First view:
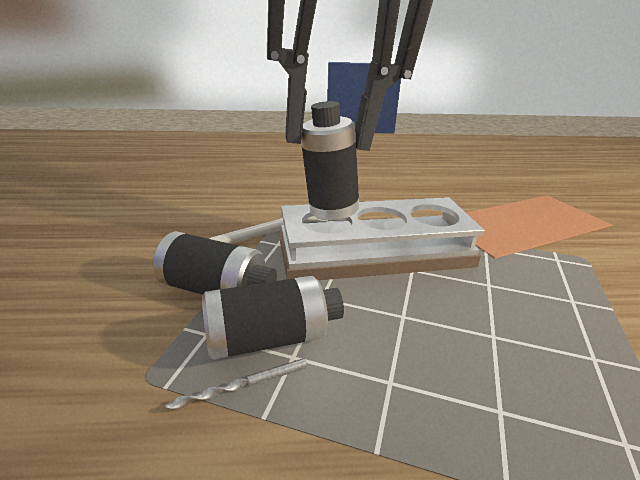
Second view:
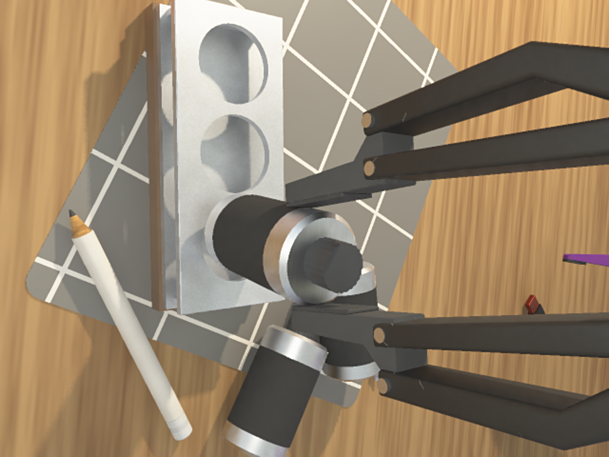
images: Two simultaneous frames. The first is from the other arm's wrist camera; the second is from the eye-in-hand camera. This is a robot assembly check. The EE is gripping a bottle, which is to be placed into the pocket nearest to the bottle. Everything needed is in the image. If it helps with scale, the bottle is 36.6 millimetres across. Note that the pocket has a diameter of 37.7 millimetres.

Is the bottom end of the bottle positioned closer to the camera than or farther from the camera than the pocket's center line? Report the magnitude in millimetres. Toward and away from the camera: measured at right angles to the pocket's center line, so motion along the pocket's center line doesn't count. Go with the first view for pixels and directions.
4.5 mm farther

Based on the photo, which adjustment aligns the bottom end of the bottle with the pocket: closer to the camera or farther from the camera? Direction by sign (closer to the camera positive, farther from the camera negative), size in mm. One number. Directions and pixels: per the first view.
4.5

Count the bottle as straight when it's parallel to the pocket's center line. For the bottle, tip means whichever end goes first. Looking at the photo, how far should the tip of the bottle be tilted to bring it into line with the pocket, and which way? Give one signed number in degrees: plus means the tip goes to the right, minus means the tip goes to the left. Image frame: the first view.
-7.5°

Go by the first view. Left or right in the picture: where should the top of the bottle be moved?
Right

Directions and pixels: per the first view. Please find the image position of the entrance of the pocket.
[327, 220]

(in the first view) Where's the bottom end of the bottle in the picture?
[334, 210]

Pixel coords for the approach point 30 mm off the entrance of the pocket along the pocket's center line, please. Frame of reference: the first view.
[328, 183]

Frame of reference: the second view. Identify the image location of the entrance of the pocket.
[237, 242]

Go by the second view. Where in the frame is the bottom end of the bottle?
[238, 230]

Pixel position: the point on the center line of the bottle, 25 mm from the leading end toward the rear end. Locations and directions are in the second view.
[267, 241]

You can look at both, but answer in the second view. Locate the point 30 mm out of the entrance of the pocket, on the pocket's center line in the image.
[271, 246]

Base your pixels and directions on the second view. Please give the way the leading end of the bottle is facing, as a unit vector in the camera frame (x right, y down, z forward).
[-0.59, -0.17, 0.79]

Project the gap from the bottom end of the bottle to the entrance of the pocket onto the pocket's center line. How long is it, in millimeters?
7.0 mm

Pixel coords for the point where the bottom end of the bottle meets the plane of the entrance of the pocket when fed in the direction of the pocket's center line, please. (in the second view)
[231, 230]

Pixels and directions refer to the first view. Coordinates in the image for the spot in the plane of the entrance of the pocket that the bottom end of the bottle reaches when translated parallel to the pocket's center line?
[334, 218]
